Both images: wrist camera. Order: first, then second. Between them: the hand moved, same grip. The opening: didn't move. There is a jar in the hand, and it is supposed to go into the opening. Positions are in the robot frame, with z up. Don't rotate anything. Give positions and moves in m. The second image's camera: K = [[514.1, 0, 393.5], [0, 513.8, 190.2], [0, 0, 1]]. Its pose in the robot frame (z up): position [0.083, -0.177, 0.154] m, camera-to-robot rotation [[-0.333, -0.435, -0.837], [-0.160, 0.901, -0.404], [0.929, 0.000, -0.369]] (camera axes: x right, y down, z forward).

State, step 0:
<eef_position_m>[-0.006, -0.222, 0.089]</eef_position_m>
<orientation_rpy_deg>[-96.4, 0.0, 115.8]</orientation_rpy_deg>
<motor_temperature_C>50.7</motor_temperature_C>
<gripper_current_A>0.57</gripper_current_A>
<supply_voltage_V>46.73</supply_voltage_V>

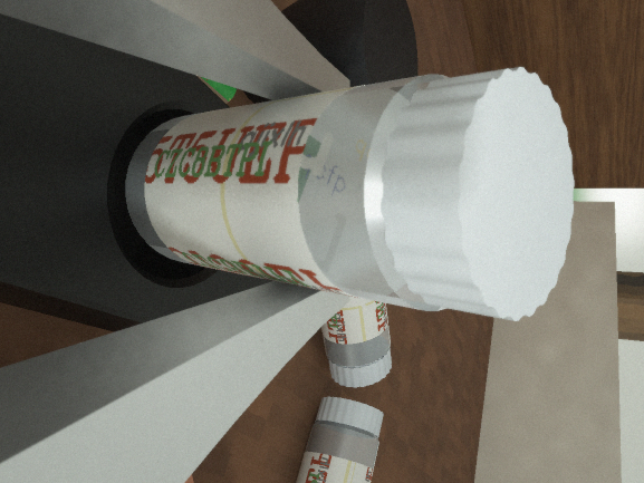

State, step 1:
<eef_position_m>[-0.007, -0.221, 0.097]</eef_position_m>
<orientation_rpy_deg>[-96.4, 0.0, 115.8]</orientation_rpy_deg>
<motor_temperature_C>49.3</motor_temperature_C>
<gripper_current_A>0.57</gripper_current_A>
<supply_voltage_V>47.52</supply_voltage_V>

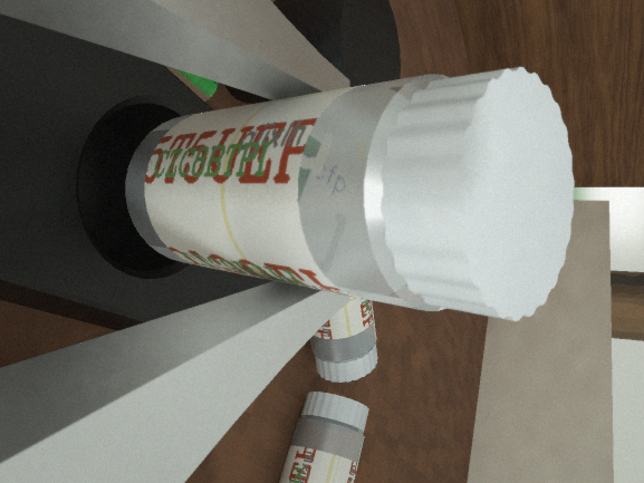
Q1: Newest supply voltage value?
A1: 47.52 V

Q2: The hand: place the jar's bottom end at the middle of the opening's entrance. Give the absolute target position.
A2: [-0.008, -0.222, 0.083]

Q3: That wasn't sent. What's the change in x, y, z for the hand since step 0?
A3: [-0.001, 0.001, 0.008]
